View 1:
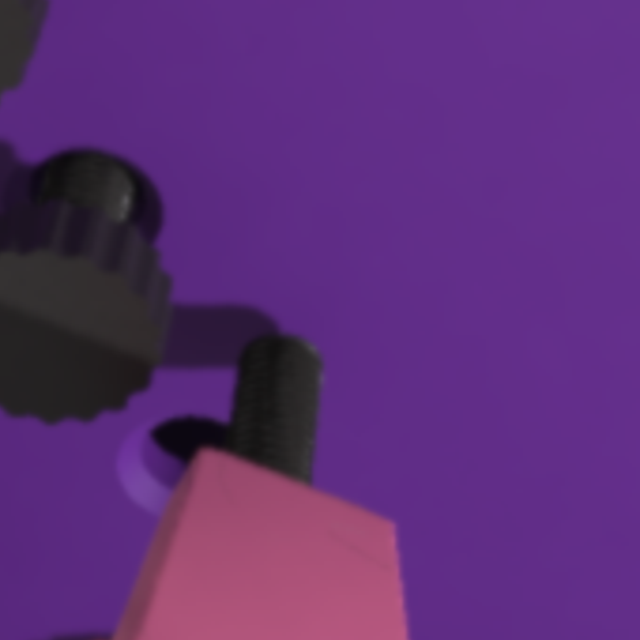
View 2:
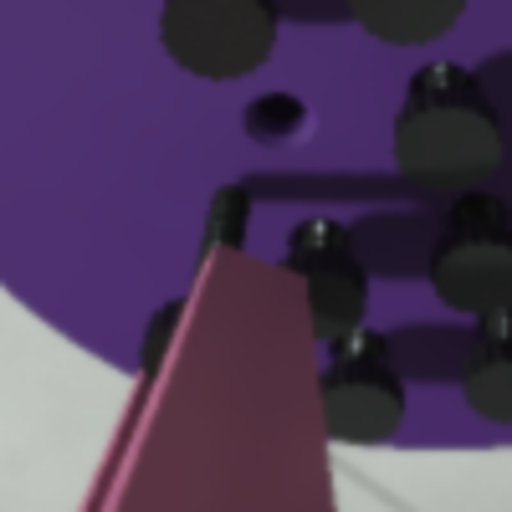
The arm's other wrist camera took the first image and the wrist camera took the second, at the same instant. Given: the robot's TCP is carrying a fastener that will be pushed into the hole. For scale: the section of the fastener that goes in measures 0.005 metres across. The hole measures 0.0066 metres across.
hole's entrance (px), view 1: (192, 469)
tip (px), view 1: (281, 362)
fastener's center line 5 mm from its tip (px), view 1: (272, 425)
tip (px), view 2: (232, 198)
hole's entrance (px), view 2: (279, 120)
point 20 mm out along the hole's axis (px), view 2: (262, 237)
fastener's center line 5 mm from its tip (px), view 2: (226, 226)
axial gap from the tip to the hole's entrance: 2.1 mm
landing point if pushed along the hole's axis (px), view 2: (234, 187)
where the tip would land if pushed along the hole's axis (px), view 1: (285, 337)
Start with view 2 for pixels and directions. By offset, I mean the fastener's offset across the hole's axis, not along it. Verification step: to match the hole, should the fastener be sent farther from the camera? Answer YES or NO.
NO
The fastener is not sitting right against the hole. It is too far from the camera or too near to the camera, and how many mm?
Too far from the camera, by 11.3 mm.
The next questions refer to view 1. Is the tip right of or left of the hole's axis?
right
